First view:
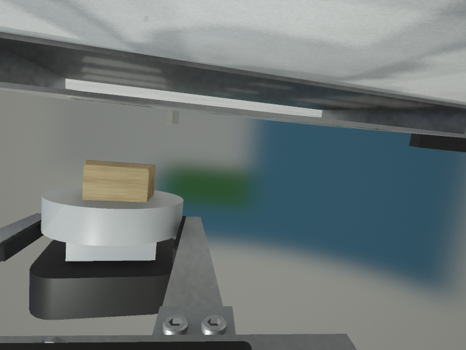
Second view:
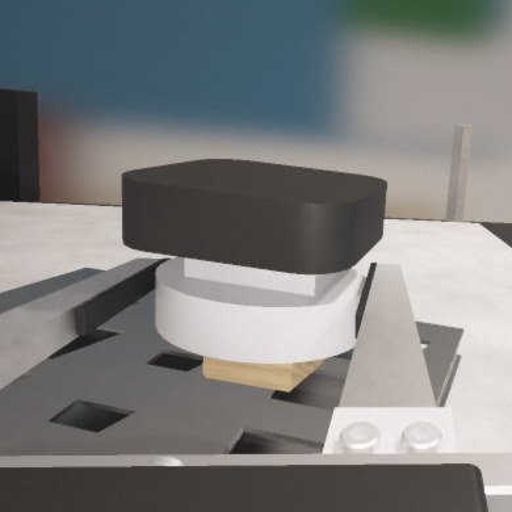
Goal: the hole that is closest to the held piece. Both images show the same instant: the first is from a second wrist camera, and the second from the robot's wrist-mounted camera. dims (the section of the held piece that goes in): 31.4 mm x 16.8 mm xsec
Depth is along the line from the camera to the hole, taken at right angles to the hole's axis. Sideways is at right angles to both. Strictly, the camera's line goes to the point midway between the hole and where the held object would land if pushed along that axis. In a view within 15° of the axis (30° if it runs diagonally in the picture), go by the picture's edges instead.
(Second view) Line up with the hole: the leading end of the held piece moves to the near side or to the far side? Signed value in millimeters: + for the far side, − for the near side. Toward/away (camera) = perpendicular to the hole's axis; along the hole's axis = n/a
-2.5
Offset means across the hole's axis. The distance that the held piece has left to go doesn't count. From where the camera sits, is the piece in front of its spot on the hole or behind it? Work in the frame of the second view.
behind
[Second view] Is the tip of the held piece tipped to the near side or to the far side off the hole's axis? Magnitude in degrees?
2° to the far side
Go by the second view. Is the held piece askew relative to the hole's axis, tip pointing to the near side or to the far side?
Far side
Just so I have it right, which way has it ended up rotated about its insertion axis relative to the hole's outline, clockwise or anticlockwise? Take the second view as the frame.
Anticlockwise
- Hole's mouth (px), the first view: (107, 100)
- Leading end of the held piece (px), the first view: (119, 164)
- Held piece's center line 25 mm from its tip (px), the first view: (116, 219)
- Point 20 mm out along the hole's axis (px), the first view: (106, 148)
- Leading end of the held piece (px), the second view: (261, 369)
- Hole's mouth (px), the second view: (275, 456)
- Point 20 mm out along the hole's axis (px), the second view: (278, 393)
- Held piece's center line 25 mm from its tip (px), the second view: (265, 288)
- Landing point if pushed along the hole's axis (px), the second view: (258, 452)
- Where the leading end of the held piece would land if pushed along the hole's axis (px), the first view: (121, 102)
